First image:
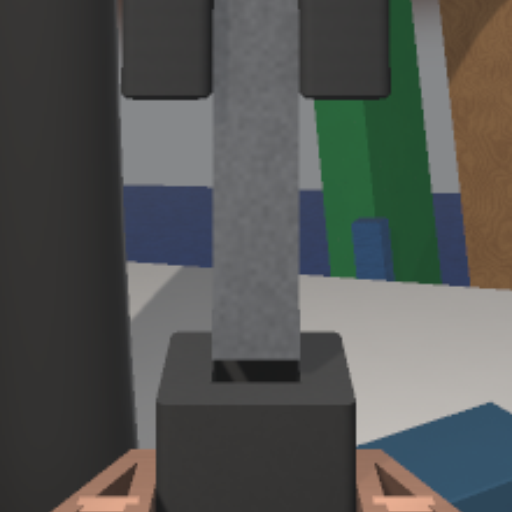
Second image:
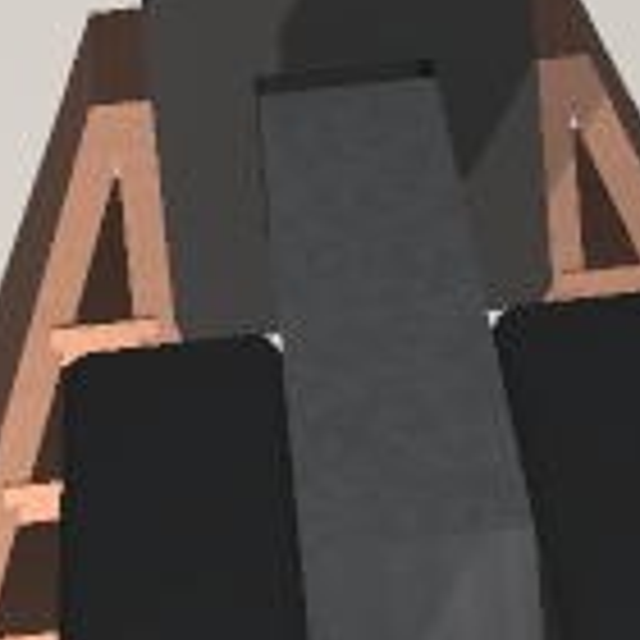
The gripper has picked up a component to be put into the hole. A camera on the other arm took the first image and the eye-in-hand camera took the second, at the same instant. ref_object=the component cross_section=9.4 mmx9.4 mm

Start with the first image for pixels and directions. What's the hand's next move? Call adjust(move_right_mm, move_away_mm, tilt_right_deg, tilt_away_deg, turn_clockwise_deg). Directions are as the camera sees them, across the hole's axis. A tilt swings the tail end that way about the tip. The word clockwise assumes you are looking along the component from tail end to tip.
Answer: adjust(0.0, 0.0, 0, 0, 0)
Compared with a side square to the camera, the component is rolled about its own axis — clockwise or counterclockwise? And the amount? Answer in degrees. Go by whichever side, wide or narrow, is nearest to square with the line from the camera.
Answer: 0°
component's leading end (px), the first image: (255, 343)
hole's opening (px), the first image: (256, 364)
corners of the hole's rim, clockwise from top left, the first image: (214, 348), (297, 348), (300, 382), (211, 382)
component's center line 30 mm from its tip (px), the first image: (255, 72)
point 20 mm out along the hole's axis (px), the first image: (256, 182)
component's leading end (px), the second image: (354, 168)
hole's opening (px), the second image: (351, 150)
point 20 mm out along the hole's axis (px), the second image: (377, 320)
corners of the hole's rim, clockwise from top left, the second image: (253, 76), (434, 57), (447, 223), (268, 242)
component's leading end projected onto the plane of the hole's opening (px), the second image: (351, 150)
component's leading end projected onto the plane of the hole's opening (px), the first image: (255, 364)
